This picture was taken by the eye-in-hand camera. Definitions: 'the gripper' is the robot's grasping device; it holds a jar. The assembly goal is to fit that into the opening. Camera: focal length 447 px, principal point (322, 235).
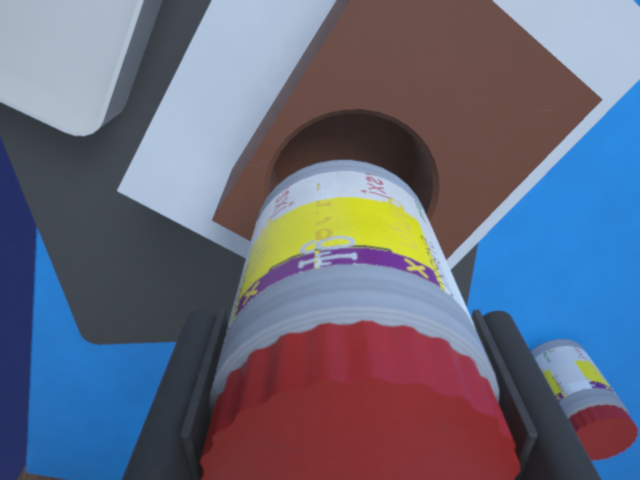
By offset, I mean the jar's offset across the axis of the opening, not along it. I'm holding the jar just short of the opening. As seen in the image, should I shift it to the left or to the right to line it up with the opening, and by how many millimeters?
To the right, 6 mm

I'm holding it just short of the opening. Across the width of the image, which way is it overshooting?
To the left.

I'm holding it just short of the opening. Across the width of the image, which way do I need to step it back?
To the right.
